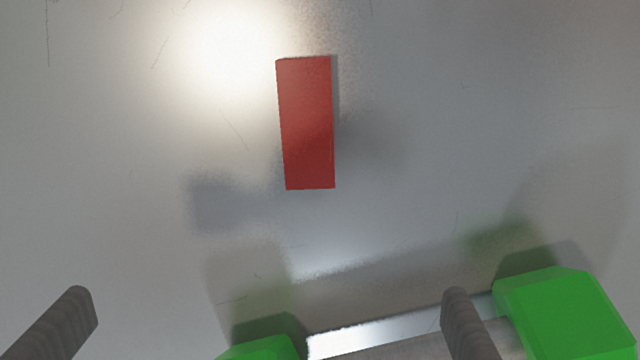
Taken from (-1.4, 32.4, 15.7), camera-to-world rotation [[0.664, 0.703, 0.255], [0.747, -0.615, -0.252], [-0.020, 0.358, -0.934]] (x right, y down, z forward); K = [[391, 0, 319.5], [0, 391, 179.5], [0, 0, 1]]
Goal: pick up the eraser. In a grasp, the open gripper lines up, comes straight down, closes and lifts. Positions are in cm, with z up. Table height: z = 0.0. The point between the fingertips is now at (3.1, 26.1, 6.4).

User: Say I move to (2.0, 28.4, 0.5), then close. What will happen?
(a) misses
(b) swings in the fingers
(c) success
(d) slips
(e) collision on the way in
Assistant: c
